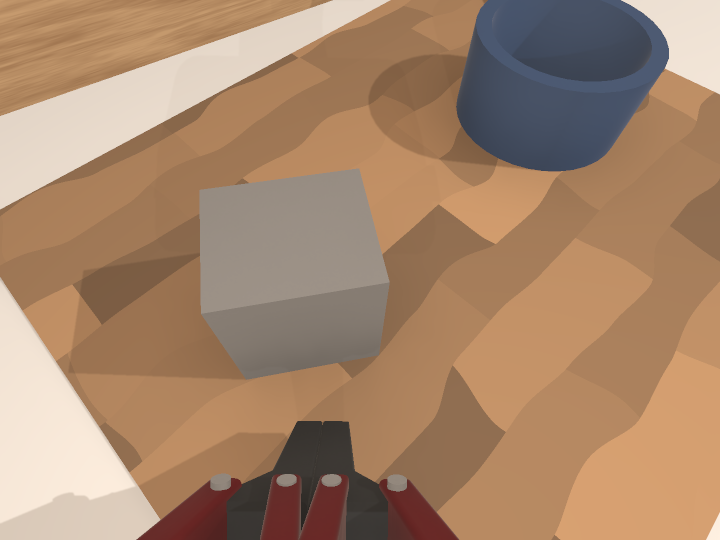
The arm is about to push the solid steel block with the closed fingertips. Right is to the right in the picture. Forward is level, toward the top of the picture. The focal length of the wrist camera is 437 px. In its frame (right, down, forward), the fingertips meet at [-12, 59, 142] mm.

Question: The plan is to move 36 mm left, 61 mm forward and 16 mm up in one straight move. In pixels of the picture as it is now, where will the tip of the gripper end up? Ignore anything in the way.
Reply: [229, 263]

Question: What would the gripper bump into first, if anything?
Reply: The solid steel block
